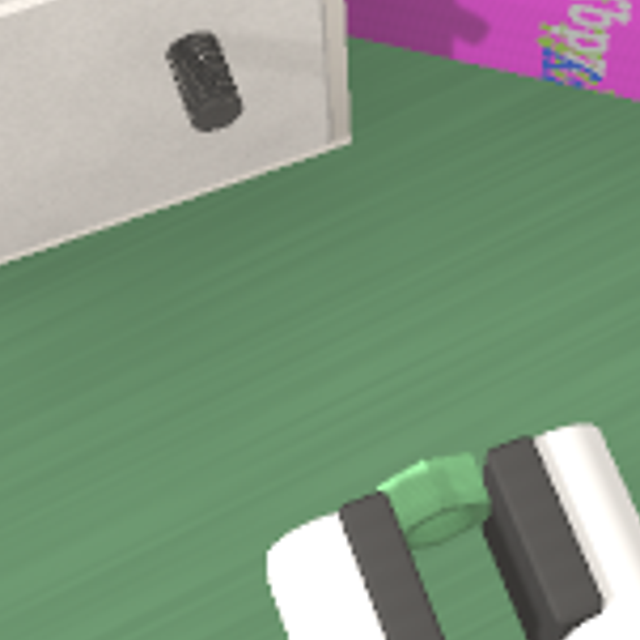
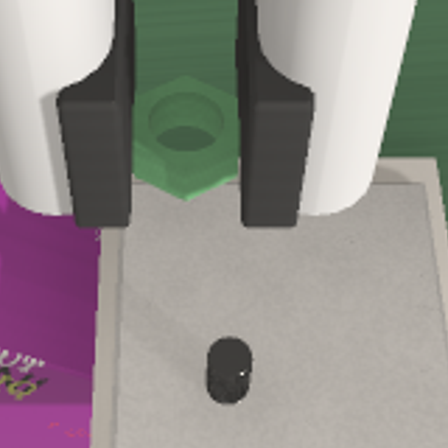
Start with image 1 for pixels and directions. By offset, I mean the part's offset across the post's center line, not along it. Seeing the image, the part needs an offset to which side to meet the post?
The left

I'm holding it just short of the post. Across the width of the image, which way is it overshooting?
To the right.
